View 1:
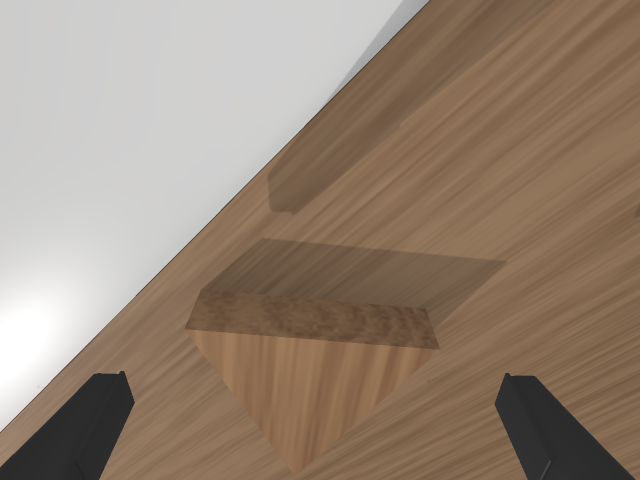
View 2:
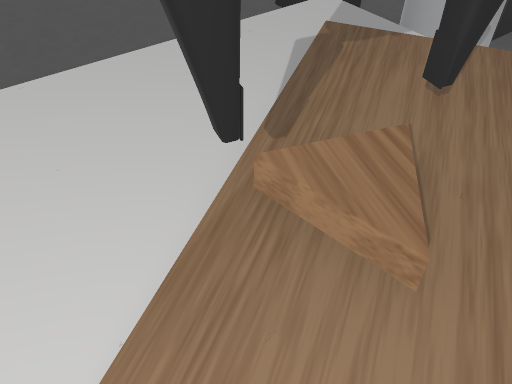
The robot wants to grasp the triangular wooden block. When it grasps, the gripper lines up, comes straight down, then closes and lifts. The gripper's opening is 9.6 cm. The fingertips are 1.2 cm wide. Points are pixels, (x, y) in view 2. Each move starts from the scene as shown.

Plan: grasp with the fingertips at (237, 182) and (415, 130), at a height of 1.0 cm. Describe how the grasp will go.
It's held firmly, and lifts cleanly.

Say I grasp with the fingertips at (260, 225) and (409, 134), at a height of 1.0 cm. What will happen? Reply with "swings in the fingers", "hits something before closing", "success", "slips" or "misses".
success

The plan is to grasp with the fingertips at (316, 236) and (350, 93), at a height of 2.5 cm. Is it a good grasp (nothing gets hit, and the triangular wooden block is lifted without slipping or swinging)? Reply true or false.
false

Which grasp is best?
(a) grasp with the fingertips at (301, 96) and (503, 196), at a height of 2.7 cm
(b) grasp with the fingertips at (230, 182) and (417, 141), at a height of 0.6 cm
(b)
